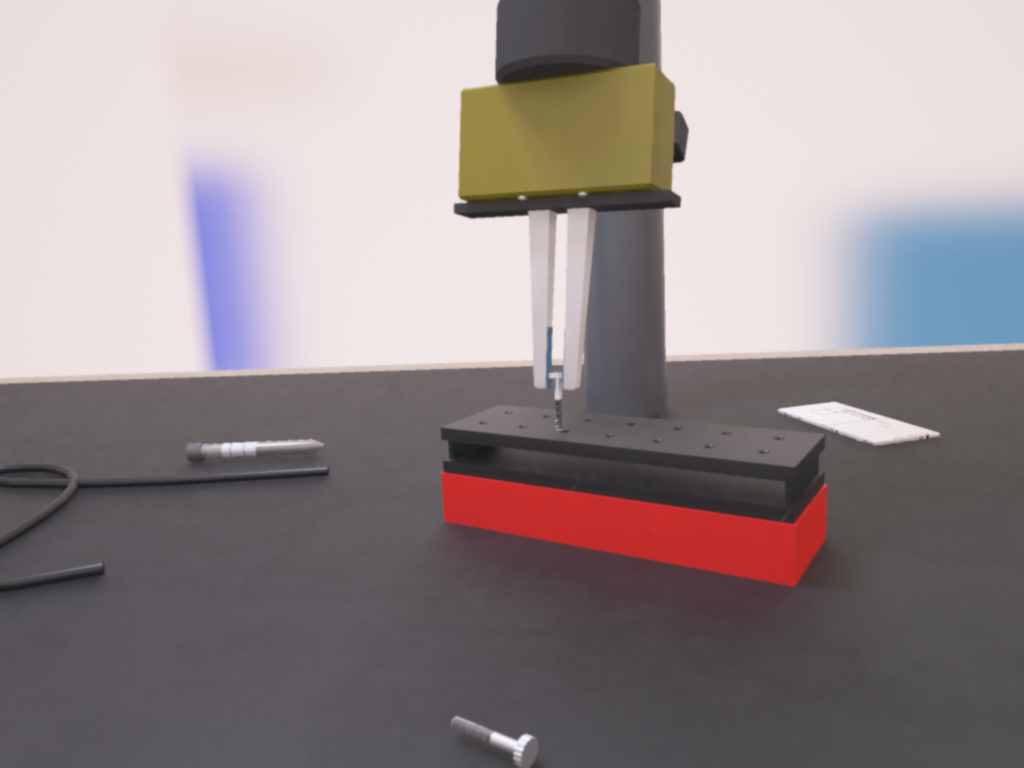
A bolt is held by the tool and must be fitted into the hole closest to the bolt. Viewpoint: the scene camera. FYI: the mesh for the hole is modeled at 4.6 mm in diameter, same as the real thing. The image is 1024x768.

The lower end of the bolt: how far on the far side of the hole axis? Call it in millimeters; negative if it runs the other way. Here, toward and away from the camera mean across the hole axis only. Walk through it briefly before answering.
Tip at (559, 430), hole at (565, 431)
Gap along the axis ≈ 2.2 mm
Pushed straight in, it lands at (559, 434)
Its miss has a component of 2.7 px nearer to the camera
Scale that way ≈ 0.47 px/mm
Offset = 2.7 / 0.47 = 5.7 mm
Final answer: -5.7
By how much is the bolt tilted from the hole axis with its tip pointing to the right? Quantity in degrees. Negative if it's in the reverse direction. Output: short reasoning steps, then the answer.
Tip at (559, 430)
30 mm back along its center line: (557, 373)
If it were straight, that would be at (557, 374)
The difference has a component of 0.4 px to the right
At about 1.89 px/mm, that's 0.4 / 1.89 = 0.2 mm
Its rear end leans asin(0.2 / 30) = 0° that way
Final answer: 0
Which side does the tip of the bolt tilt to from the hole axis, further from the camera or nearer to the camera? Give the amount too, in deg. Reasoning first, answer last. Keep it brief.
If it were straight, the bolt would be seen about 76° from end-on
It's seen about 87° from end-on
Its rear end leans 87 - 76 = 11° further from the camera, so its tip points nearer to the camera
Final answer: Nearer, 11°
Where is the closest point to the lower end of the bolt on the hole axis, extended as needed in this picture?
(564, 427)
